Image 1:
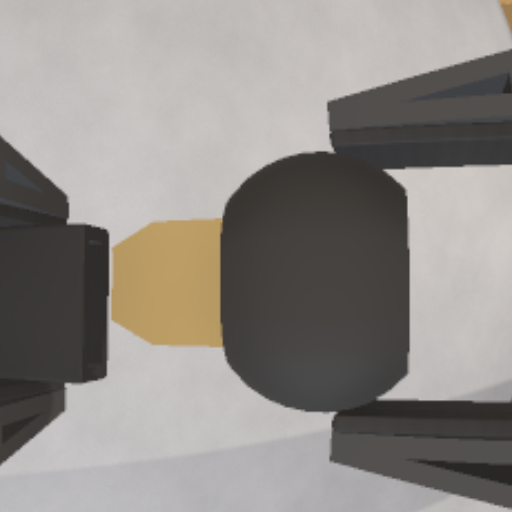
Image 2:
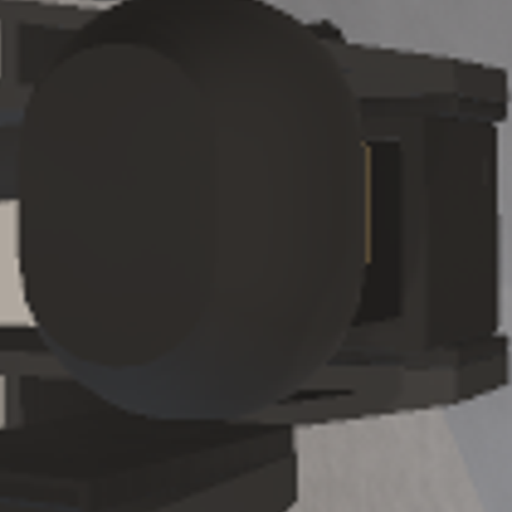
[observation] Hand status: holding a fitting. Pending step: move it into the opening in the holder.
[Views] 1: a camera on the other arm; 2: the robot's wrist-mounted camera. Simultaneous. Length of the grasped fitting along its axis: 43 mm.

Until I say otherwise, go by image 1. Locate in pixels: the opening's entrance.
[96, 303]
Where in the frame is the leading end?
[115, 284]
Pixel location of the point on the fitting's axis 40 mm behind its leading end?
[388, 281]
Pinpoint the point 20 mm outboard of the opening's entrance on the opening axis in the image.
[225, 305]
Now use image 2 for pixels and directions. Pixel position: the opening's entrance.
[374, 233]
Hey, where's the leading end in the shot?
[356, 204]
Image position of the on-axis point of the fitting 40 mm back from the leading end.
[133, 205]
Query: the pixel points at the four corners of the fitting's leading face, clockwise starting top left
[343, 149], [368, 148], [369, 259], [343, 259]
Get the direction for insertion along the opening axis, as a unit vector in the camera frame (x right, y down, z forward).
[0.52, 0.00, 0.85]
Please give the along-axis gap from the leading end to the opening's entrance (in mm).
3.3 mm
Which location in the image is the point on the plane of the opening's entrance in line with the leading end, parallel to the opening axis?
[368, 203]
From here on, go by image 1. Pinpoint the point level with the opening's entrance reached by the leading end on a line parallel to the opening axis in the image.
[95, 284]
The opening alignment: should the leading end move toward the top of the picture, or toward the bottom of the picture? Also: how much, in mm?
Down, 3.0 mm
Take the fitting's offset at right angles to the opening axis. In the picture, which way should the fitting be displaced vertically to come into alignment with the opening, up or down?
Down
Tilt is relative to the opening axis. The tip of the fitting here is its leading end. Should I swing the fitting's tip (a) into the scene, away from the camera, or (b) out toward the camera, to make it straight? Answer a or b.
b
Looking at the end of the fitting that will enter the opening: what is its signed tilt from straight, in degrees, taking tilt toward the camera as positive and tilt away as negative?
-2°
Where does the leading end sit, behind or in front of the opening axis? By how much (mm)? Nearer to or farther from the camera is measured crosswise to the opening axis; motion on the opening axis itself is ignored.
In front, 0.5 mm
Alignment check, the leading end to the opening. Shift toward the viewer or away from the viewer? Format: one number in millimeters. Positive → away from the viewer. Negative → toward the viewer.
0.5
